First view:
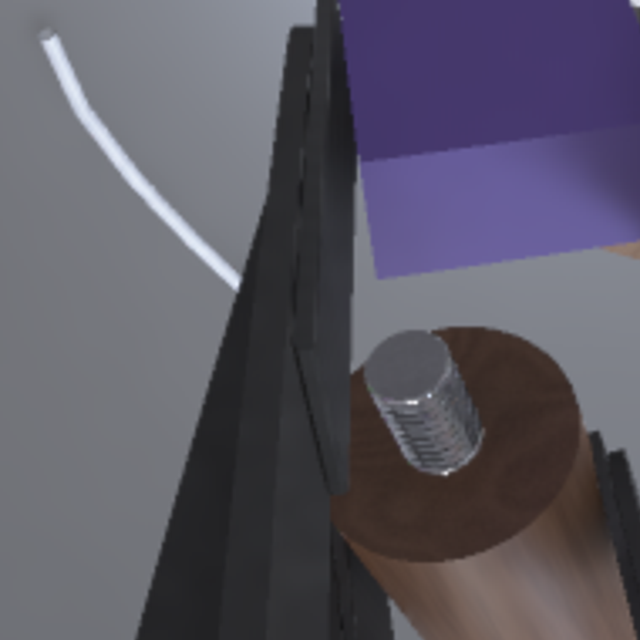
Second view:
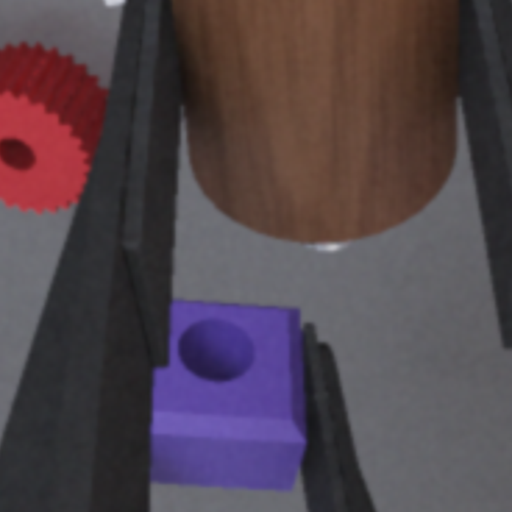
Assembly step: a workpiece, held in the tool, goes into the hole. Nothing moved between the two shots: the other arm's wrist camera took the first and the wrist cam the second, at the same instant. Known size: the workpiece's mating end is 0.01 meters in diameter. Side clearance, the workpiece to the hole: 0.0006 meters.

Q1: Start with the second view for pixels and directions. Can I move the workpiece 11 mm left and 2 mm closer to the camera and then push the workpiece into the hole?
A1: No. Tilt the workpiece's tail end 11° right and 3° farther from the camera, pivoting on its tip. Then make that move, and guide it straight in.
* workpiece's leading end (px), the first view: (406, 364)
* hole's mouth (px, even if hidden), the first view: (501, 164)
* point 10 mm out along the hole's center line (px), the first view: (505, 235)
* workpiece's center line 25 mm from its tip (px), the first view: (464, 479)
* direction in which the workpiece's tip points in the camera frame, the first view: [-0.20, -0.70, -0.68]
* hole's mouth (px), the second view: (216, 350)
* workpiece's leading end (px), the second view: (326, 222)
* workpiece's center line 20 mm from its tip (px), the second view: (321, 112)
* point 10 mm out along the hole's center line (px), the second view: (223, 308)
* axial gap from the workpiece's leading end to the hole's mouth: 29 mm
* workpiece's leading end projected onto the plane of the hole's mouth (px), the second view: (294, 353)
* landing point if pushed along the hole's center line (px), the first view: (379, 178)
